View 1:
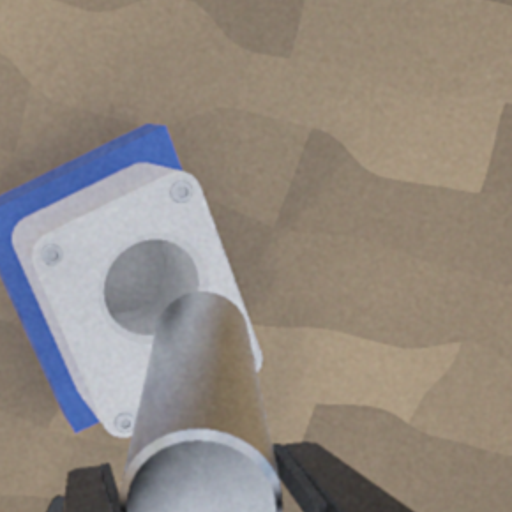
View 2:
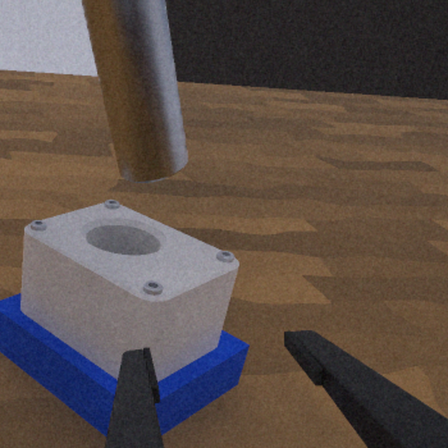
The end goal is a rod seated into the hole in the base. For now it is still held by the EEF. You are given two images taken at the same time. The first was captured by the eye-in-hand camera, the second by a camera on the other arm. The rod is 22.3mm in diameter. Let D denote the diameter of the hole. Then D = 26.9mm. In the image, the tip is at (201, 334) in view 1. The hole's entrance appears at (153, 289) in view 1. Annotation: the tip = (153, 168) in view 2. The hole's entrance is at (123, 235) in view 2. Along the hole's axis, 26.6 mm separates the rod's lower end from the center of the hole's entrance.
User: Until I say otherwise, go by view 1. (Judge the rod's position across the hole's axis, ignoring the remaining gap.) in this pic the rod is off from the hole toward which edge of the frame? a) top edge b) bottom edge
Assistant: b
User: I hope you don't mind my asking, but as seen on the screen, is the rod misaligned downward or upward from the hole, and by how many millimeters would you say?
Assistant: Downward, 6.2 mm
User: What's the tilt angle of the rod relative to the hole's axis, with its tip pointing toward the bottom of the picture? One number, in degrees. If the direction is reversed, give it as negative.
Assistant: 1
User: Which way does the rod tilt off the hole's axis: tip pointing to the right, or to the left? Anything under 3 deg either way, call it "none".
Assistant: Right
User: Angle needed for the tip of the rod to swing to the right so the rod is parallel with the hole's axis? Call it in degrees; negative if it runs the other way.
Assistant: -20
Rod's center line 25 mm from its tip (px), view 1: (200, 359)
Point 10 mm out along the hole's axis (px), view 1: (165, 296)
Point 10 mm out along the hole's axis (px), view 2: (127, 209)
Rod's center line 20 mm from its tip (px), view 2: (142, 108)
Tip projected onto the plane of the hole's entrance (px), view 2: (141, 242)
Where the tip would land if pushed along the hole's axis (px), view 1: (167, 311)
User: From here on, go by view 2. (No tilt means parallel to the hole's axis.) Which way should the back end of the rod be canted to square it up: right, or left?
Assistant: It should be canted right.
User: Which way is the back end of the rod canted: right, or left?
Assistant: It's canted left.
